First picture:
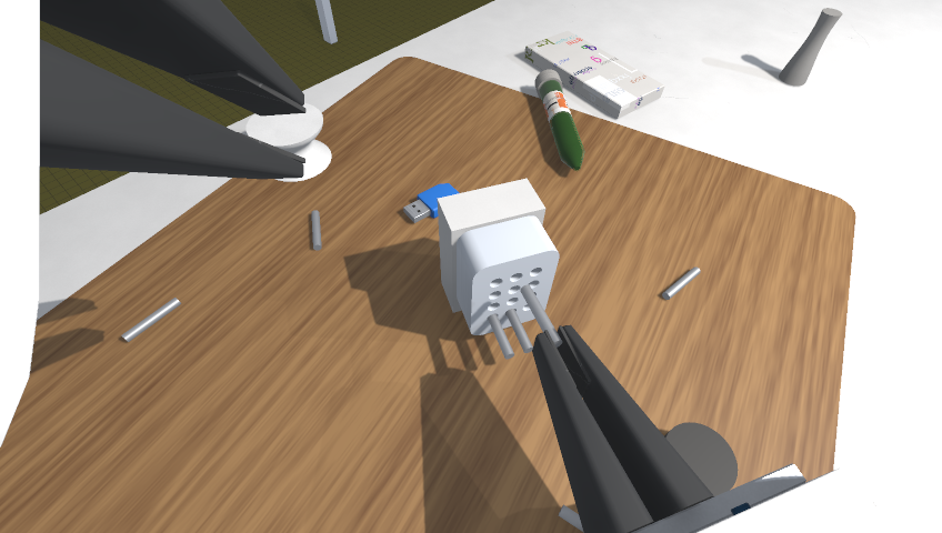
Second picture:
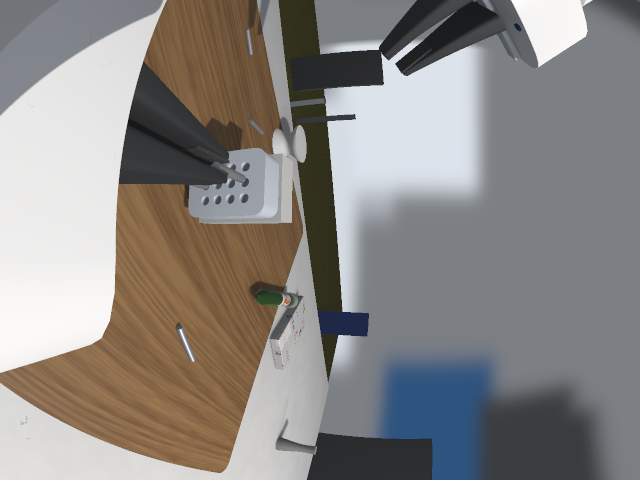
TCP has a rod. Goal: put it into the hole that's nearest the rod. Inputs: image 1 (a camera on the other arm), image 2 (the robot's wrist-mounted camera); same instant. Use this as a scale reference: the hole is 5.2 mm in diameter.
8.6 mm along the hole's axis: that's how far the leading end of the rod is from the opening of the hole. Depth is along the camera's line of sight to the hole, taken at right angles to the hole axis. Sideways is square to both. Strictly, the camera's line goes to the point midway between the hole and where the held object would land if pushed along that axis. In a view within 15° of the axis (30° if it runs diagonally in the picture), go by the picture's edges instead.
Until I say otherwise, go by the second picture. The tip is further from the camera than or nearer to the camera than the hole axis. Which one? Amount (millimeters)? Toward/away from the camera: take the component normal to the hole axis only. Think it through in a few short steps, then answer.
The second picture: tip at (241, 178), hole at (244, 182)
The first picture: tip at (525, 288), hole at (516, 277)
Let g be the gap along the axis, d the offset away from the second picture's camera, and s the offset downward in the second picture
s ≈ -1.1 mm
In the second picture it looks 2.0 mm out along the axis: 0.51 g + 0.86 d + 0.01 s = 2.0
In the first picture it looks 5.8 mm out along the axis: 0.85 g + 0.38 d + 0.37 s = 5.8
Solving: g = 8.5 mm, d = -2.7 mm
=> 2.7 mm nearer
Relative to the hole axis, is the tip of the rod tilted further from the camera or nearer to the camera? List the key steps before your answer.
If it were straight, the rod would be seen about 32° from end-on
It's seen about 28° from end-on
Its rear end leans 32 - 28 = 4° nearer to the camera, so its tip points further from the camera
=> further
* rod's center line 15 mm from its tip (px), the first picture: (540, 316)
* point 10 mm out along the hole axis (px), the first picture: (525, 295)
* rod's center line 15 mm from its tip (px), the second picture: (229, 173)
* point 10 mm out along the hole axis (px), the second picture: (235, 178)
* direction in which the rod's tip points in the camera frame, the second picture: [0.15, -0.01, 0.99]
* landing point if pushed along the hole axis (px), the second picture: (249, 181)
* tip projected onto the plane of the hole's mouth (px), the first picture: (517, 273)
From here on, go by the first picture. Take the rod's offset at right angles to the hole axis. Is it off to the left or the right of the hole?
right
